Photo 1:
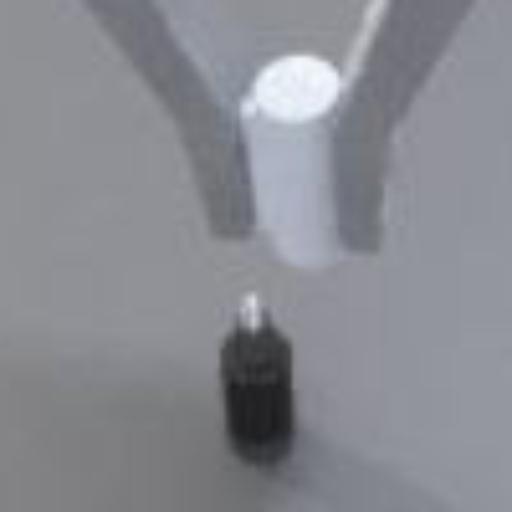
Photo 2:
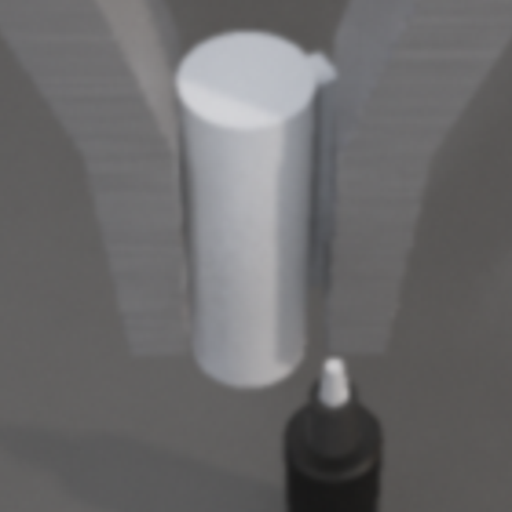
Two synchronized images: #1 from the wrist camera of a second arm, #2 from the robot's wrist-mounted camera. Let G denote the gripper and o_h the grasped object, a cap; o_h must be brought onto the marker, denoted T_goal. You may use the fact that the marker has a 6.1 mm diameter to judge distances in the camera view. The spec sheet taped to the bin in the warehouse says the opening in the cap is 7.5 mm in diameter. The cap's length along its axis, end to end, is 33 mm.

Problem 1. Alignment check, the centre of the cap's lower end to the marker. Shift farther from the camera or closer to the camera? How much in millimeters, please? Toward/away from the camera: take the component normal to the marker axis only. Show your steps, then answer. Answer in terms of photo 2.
Photo 2: lower end at [248, 345], marker at [334, 365]
Photo 1: lower end at [312, 239], marker at [251, 300]
Let g be the gap along the axis, d the offset away from photo 2's camera, and s the offset to the right in photo 2
s ≈ -8.8 mm
In photo 2 it looks 2.0 mm out along the axis: 0.6 g + 0.8 d + 0.04 s = 2.0
In photo 1 it looks 8.3 mm out along the axis: 0.61 g - 0.77 d + 0.19 s = 8.3
Solving: g = 10.3 mm, d = -4.8 mm
Answer: Farther, 4.8 mm
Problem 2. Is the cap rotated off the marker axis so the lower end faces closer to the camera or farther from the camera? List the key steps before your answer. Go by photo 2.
If it were straight, the cap would be seen about 38° from end-on
It's seen about 40° from end-on
Its top leans 40 - 38 = 2° farther from the camera, so its lower end points closer to the camera
Answer: Closer
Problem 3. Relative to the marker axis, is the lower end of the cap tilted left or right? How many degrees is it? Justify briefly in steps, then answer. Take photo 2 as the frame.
Lower end at [248, 345]
30 mm back along its center line: [246, 107]
If it were straight, that would be at [232, 119]
The difference has a component of 14.9 px right
At about 12.14 px/mm, that's 14.9 / 12.14 = 1.2 mm
Its top leans asin(1.2 / 30) = 2° that way, so its lower end points left
Answer: Left, 2 degrees
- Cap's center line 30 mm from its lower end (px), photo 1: [298, 102]
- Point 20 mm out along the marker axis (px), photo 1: [244, 215]
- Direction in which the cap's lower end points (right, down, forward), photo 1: [0.09, 0.57, 0.82]
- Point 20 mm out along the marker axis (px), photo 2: [335, 238]
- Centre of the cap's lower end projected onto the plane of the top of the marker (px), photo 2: [253, 404]
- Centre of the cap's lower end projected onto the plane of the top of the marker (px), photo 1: [313, 282]
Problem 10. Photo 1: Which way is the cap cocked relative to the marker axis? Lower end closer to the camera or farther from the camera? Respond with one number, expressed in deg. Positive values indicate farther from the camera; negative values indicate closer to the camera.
2
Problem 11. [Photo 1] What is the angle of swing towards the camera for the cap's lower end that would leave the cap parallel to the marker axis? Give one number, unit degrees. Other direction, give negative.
2
